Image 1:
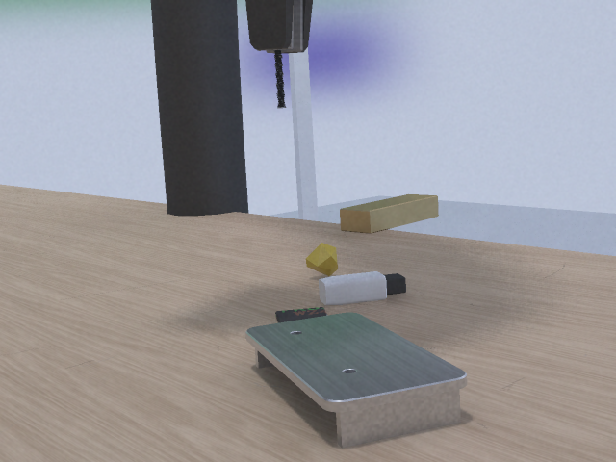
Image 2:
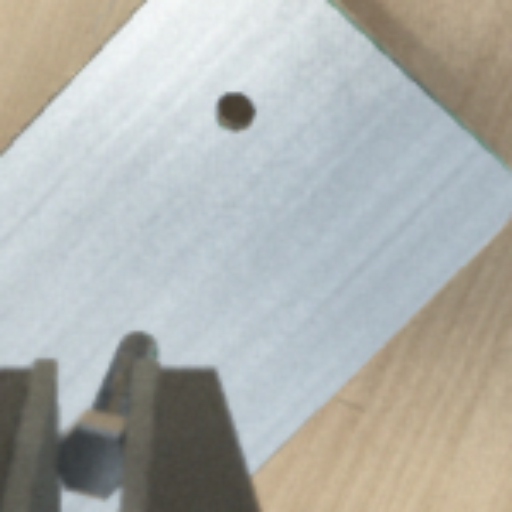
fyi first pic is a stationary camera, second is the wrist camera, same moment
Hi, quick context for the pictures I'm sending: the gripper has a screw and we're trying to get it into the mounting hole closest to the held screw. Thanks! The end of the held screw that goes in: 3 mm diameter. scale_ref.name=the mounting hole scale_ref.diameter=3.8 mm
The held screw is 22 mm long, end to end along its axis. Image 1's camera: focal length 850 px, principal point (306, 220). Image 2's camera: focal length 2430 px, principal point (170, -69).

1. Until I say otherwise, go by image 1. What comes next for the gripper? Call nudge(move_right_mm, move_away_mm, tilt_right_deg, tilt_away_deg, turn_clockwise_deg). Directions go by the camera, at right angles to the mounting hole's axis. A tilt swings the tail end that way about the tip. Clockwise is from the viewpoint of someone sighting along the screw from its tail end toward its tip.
nudge(0.0, -0.1, 0, 0, 0)
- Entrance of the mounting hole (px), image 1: (296, 332)
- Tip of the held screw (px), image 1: (281, 108)
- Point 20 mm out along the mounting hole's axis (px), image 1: (292, 274)
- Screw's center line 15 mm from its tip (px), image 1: (278, 60)
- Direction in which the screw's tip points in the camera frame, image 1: [0.06, 0.99, 0.15]
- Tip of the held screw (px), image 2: (139, 349)
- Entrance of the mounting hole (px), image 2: (234, 111)
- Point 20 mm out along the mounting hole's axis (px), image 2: (214, 161)
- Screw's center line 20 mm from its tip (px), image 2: (96, 451)
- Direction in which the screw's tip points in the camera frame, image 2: [0.12, -0.16, 0.98]
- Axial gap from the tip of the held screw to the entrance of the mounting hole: 74.3 mm
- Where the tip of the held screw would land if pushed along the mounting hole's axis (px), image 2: (235, 111)
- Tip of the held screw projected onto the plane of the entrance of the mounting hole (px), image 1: (296, 332)
